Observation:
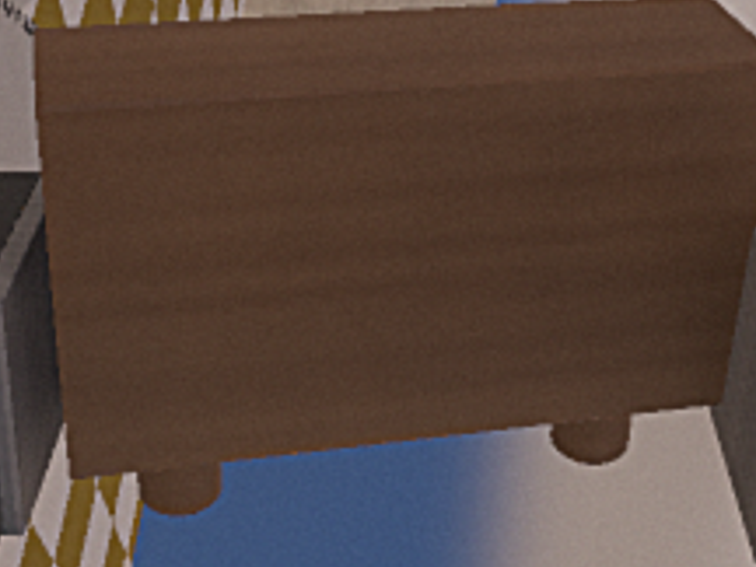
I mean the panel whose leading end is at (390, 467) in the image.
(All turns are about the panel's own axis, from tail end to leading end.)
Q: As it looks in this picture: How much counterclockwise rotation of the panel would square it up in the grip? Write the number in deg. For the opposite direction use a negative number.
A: -14

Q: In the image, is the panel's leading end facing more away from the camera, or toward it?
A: away

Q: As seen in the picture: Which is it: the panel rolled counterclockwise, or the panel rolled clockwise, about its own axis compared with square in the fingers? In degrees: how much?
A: 14° counterclockwise

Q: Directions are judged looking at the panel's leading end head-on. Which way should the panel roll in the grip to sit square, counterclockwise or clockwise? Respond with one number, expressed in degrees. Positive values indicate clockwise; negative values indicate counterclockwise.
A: -14

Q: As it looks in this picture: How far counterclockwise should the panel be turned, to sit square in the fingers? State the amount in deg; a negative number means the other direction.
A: -14
